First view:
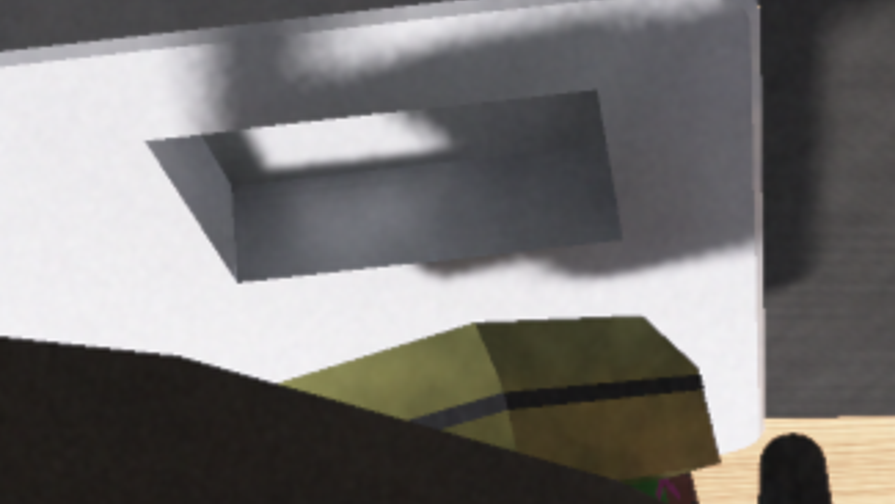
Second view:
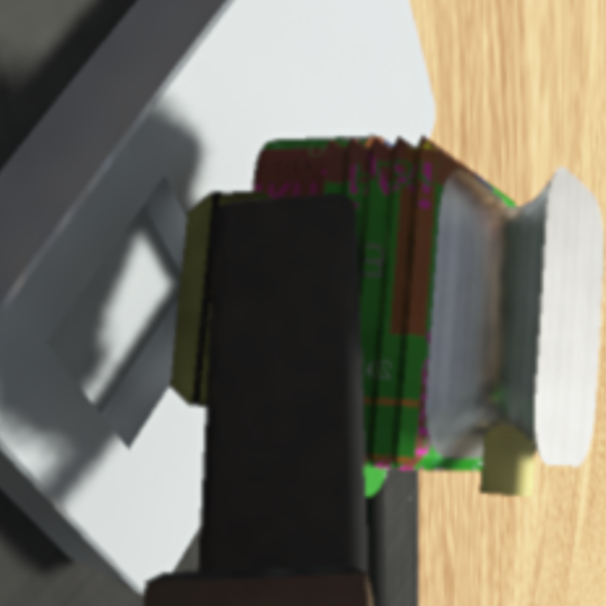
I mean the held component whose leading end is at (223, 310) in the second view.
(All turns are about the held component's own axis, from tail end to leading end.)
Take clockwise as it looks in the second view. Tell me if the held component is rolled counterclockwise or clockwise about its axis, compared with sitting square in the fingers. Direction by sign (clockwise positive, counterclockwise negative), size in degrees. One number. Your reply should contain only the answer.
-27
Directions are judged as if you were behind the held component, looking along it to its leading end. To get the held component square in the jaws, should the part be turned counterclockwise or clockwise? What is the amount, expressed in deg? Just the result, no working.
27 degrees clockwise
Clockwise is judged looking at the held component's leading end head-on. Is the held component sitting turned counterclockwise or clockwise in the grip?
clockwise
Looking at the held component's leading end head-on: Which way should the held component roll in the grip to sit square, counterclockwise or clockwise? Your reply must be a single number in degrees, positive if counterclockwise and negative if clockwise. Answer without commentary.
27
